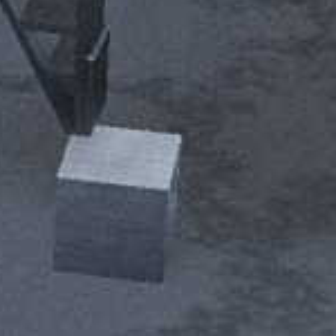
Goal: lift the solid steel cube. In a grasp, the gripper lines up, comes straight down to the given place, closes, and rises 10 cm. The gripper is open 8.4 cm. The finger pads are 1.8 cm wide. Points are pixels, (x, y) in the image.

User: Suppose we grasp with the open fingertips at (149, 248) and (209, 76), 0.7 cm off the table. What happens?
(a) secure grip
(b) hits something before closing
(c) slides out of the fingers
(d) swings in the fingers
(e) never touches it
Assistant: b
